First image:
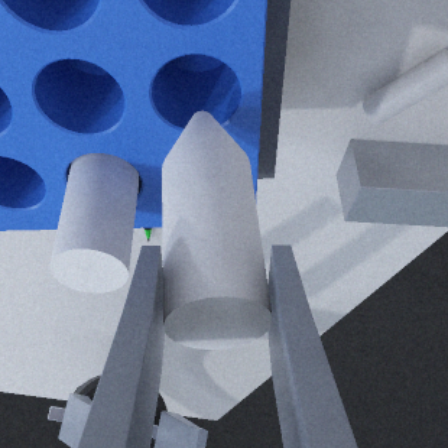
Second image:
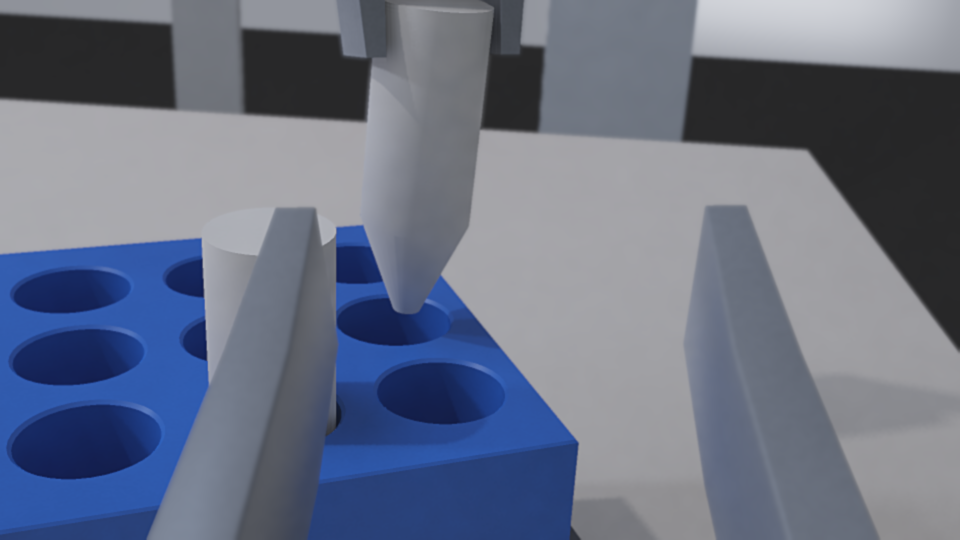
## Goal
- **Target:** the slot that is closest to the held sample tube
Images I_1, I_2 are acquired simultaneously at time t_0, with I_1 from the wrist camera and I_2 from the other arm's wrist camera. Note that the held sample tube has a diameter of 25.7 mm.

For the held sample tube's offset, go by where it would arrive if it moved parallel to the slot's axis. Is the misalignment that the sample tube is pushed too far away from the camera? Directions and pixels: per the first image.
Yes
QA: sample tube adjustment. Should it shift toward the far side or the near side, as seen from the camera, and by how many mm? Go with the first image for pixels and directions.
Near side, 4.8 mm
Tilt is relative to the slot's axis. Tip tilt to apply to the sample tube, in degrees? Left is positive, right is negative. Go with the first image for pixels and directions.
-4°
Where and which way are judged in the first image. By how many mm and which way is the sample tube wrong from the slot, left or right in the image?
1.9 mm right
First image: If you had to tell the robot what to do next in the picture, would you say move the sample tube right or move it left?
I'd say move it left.
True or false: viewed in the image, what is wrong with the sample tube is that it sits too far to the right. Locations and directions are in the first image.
True
